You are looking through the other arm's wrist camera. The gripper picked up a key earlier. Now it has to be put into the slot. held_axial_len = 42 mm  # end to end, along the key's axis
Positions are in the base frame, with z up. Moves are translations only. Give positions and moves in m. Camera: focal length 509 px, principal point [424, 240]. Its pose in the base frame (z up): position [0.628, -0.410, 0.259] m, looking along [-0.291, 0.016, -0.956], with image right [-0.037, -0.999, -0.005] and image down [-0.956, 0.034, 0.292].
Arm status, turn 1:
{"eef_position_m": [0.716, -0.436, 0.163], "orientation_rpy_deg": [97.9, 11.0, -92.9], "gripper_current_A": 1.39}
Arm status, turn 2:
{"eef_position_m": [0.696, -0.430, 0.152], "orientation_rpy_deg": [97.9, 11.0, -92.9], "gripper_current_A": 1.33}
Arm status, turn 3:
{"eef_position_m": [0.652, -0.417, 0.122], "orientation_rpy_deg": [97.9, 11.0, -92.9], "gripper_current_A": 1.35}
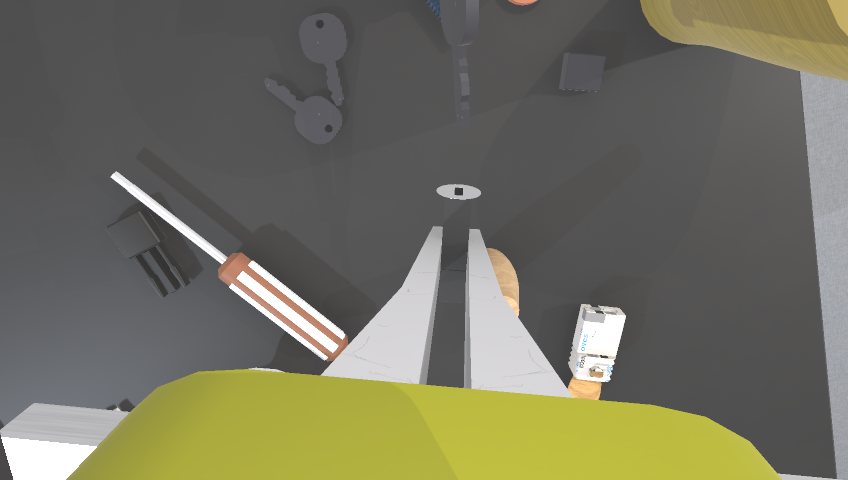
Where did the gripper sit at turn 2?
[0.696, -0.430, 0.152]
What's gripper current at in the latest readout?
1.35 A
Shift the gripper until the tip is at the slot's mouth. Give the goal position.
[0.634, -0.415, 0.123]
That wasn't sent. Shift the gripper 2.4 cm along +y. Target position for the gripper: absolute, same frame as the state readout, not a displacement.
[0.652, -0.393, 0.122]
